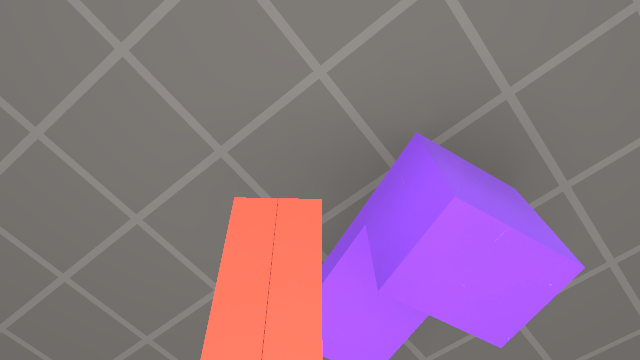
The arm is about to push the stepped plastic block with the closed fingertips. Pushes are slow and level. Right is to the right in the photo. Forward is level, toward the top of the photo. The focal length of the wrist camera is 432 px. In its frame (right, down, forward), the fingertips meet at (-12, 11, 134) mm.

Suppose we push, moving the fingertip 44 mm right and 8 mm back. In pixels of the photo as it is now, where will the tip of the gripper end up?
(417, 236)

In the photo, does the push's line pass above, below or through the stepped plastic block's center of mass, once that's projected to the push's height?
Above it

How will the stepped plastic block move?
It slides, and turns clockwise by about 20° (seen from above).

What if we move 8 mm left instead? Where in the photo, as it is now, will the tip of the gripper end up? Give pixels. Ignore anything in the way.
(253, 215)
